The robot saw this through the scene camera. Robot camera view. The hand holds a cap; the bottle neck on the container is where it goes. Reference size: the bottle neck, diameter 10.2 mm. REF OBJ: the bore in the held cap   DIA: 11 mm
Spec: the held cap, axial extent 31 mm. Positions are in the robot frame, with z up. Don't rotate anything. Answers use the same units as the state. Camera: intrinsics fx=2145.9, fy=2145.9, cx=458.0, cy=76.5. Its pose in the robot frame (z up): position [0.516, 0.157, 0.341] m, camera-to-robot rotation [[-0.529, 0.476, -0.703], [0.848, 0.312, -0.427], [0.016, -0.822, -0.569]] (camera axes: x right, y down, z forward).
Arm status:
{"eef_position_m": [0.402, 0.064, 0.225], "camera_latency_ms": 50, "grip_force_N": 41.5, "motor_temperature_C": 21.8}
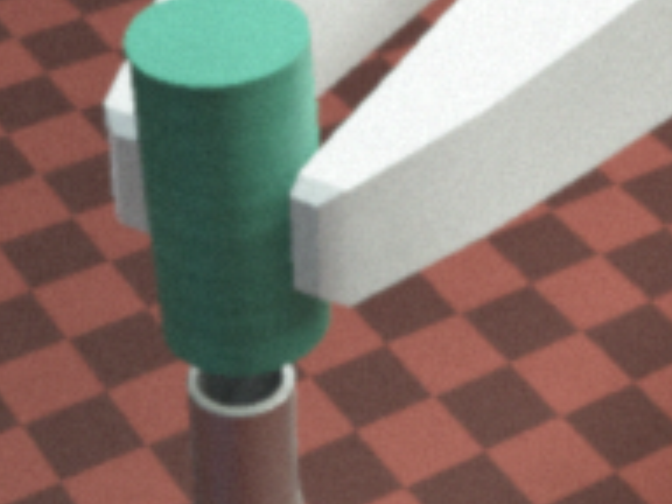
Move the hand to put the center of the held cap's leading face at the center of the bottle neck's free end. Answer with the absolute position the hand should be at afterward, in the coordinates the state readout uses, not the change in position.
[0.400, 0.062, 0.216]
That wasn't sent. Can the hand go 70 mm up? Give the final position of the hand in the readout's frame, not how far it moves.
[0.402, 0.064, 0.295]
